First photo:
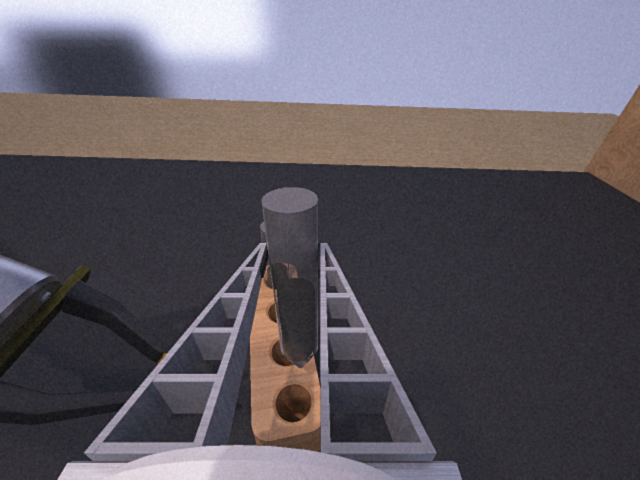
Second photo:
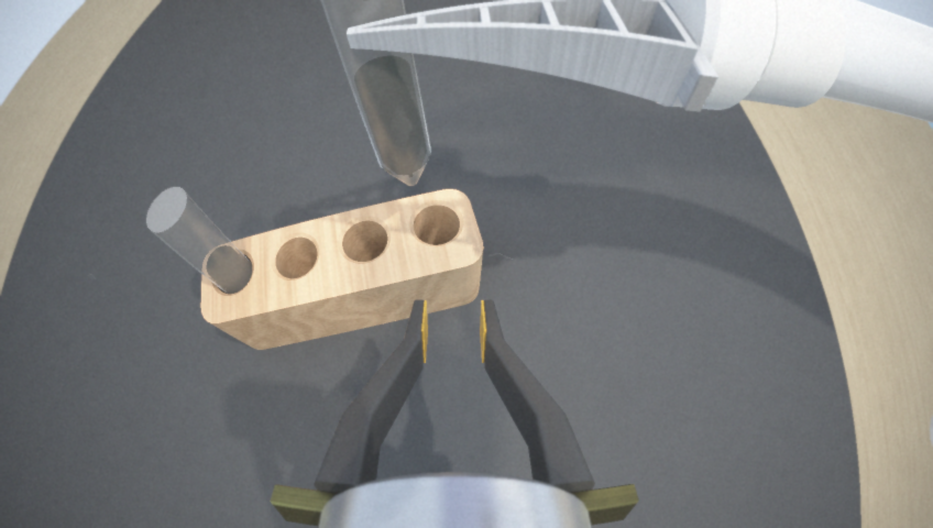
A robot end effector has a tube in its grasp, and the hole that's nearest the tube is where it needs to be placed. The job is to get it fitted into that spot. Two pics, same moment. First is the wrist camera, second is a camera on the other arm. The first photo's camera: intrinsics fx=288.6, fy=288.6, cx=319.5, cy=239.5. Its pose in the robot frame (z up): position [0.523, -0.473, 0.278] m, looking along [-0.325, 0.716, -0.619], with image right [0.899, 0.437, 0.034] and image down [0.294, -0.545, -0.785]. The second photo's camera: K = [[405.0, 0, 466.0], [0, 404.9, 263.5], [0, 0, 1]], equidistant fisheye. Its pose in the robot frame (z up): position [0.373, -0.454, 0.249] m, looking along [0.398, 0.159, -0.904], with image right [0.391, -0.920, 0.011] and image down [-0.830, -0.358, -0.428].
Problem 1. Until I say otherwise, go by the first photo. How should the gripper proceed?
Swing the tube's upper end 4 degrees nearer to the camera, pivoting on its lower end. Move the tube 5.8 mm to the left and 9.7 mm nearer to the camera. Then guide it straight in.

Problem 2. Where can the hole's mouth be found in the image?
[293, 401]

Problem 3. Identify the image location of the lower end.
[300, 364]

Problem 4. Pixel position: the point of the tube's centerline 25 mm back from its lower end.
[299, 341]

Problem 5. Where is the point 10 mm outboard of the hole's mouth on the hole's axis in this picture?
[293, 394]

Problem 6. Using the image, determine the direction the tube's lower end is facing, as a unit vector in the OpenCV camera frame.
[0.00, 0.82, 0.57]

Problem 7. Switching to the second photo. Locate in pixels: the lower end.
[411, 180]

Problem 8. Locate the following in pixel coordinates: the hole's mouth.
[436, 222]

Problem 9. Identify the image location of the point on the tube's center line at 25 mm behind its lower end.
[402, 148]

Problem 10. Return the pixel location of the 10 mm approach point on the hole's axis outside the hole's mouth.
[435, 212]

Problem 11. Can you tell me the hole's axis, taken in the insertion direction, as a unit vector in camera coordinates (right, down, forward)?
[-0.01, 0.43, 0.90]

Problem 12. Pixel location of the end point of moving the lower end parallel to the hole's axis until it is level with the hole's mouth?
[417, 215]

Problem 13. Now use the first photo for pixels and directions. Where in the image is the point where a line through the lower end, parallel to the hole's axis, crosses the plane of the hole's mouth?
[301, 386]
